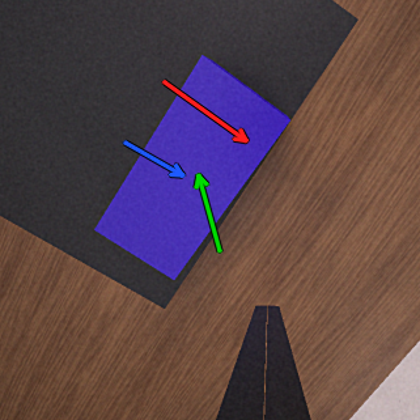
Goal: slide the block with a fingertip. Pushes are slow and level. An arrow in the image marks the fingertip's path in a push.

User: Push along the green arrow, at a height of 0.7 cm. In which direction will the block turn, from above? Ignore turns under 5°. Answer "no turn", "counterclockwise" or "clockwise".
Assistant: clockwise
